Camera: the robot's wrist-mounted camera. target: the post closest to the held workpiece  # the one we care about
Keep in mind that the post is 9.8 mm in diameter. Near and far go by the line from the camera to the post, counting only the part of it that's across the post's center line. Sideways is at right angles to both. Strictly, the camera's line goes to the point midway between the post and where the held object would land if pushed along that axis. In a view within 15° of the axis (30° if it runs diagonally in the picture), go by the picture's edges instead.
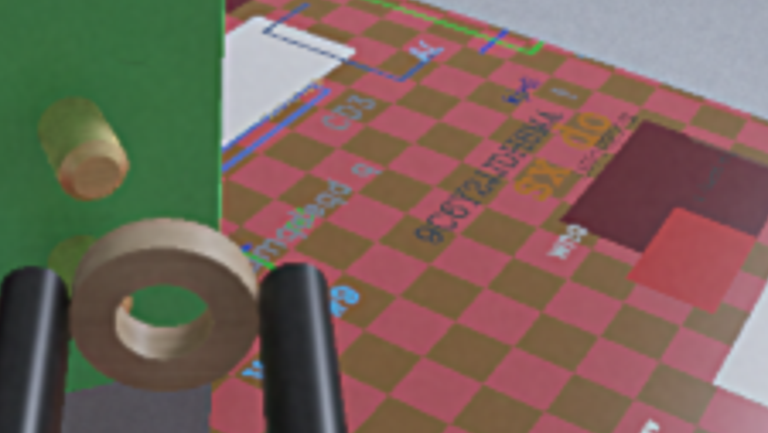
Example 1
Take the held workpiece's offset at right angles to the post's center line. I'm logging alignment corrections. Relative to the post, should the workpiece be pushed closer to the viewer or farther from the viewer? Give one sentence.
It should be pushed farther from the viewer.

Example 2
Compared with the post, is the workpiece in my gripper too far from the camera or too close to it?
It's too close to the camera.

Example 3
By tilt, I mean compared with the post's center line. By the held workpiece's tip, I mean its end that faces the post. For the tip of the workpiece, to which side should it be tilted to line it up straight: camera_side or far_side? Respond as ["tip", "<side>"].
["tip", "camera_side"]

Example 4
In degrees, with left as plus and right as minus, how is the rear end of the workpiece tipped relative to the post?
+18°
